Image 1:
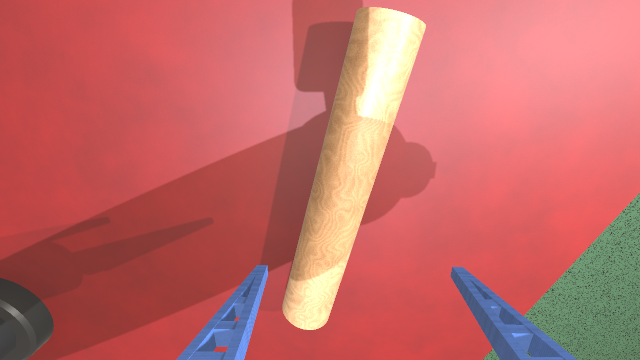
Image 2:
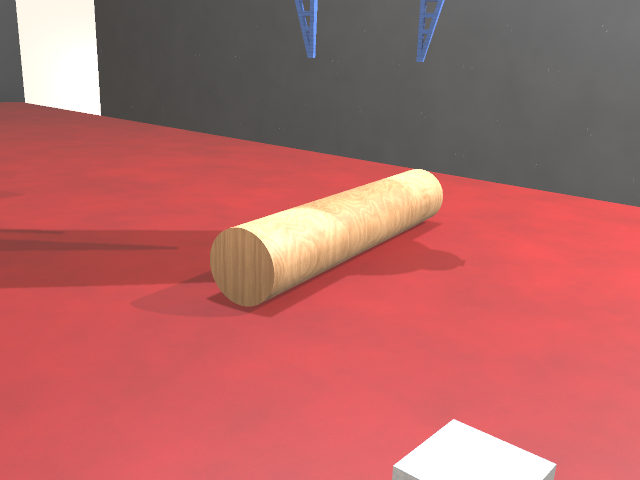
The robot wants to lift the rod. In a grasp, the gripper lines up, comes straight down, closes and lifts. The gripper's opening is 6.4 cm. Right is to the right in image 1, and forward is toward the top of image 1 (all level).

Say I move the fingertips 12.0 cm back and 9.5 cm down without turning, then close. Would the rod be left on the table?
Yes.

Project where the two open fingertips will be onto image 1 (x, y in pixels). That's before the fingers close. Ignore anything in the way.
(300, 315) and (378, 316)

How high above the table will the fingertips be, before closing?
2.5 cm
